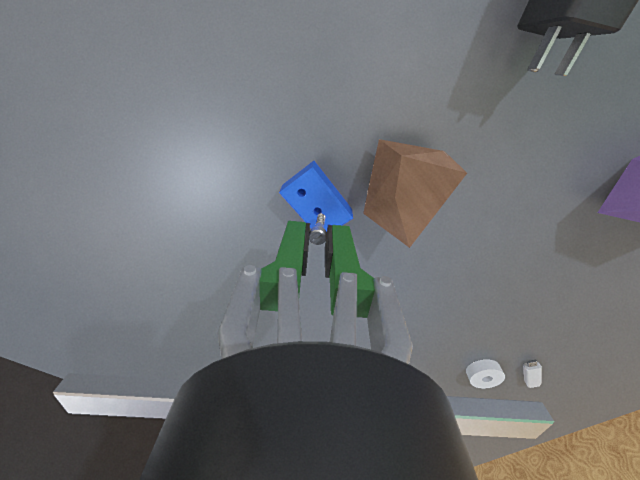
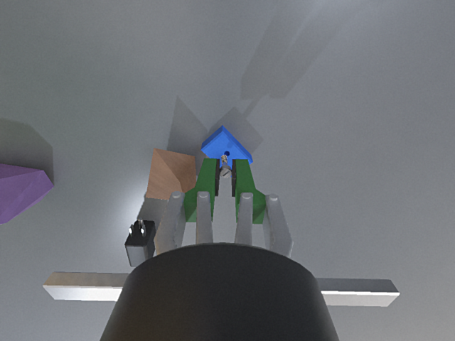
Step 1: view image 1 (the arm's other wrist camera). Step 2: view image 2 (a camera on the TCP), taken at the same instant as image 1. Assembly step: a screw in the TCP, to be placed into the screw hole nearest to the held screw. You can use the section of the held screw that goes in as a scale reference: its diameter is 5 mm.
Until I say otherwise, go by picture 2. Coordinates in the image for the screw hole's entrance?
(226, 153)
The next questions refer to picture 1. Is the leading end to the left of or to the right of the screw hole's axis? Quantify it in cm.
0.27 cm right
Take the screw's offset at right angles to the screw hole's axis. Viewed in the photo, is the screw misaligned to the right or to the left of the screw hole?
Right
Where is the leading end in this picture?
(321, 217)
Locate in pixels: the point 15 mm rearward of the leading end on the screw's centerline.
(319, 229)
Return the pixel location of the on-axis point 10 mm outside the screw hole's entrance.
(316, 219)
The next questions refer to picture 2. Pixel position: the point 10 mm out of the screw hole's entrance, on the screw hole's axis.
(227, 159)
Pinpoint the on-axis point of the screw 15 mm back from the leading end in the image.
(225, 166)
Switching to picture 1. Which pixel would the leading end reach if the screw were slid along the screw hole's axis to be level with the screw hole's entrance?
(321, 212)
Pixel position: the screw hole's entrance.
(317, 211)
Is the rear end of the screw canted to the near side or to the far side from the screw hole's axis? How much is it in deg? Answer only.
1° to the near side
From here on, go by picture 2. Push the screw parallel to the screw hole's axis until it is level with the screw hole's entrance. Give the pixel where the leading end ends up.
(223, 153)
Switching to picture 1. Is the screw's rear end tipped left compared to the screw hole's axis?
yes
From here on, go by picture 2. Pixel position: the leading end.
(223, 157)
